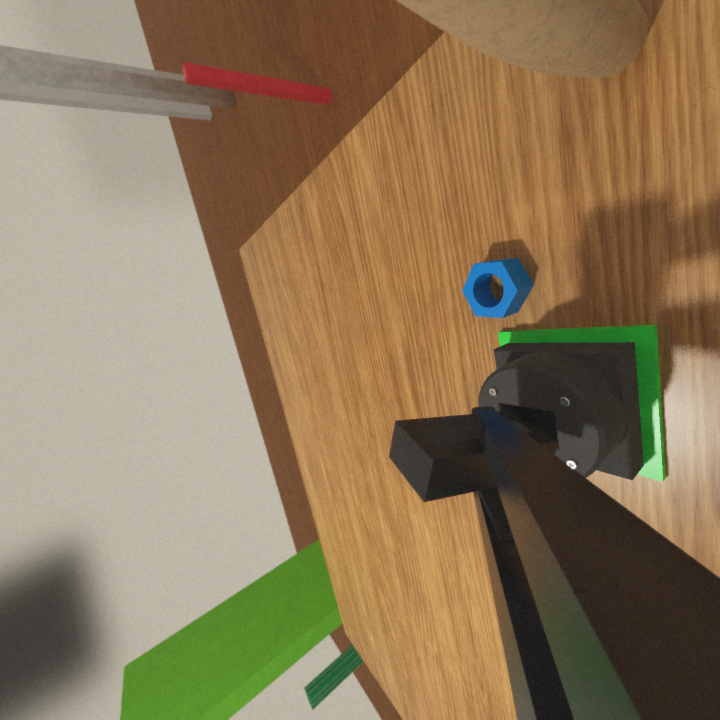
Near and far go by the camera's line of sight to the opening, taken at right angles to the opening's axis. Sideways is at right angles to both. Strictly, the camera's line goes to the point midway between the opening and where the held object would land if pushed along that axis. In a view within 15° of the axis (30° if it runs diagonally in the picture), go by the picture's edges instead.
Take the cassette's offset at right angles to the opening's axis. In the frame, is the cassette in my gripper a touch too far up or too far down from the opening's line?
down
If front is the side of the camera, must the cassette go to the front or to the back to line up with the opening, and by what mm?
To the back, 6 mm.
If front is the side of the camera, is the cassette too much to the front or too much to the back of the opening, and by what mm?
Too much to the front, 6 mm.
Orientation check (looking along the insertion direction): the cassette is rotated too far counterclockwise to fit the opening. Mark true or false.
False
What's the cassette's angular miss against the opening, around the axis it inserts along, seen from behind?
15 degrees clockwise
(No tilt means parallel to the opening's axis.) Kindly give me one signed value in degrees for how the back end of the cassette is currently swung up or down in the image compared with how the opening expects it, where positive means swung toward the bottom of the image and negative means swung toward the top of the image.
-18°
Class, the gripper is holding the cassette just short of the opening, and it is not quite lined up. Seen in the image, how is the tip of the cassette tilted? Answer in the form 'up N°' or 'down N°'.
down 18°
